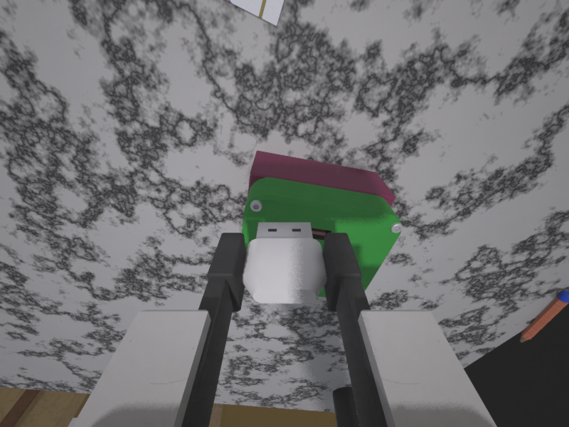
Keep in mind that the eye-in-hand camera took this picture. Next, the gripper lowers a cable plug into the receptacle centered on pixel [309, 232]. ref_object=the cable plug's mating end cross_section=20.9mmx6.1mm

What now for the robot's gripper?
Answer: Turn the cable plug 11° clockwise, as seen from its tail end. Shift the cable plug 10.7 mm right and 14.3 mm away from the camera. Then guide it straight in.
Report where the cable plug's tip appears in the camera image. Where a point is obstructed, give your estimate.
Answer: [284, 227]
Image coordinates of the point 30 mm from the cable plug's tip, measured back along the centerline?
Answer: [284, 289]
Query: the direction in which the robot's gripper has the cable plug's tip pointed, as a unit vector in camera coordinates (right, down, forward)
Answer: [0.00, -0.57, 0.82]
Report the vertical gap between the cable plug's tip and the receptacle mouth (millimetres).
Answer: 12.8 mm
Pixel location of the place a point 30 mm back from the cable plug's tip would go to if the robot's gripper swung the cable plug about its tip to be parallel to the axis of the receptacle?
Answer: [284, 289]
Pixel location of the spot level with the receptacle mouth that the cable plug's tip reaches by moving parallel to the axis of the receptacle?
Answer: [284, 210]
